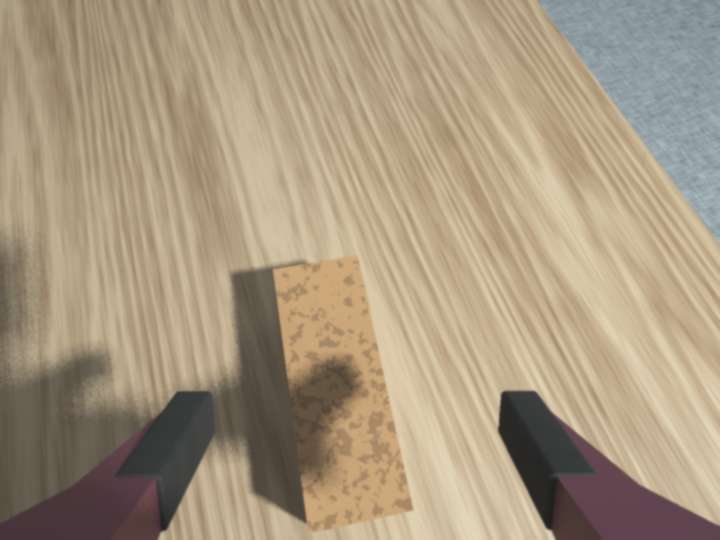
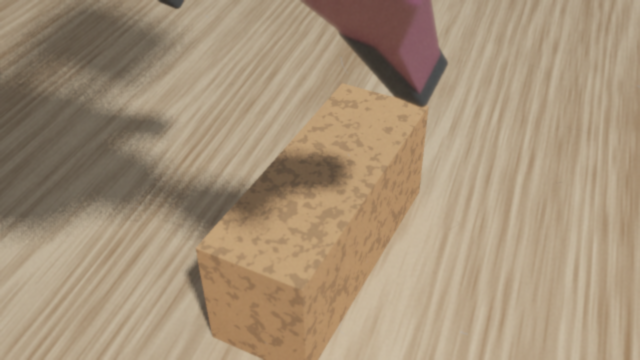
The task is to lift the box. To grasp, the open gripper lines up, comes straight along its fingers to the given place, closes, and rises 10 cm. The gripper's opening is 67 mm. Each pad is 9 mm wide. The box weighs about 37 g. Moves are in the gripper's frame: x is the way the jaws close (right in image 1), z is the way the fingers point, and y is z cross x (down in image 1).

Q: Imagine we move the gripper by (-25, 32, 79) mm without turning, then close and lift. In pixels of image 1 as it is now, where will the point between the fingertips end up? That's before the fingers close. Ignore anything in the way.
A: (295, 384)

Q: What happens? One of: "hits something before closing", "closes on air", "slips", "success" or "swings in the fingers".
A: hits something before closing
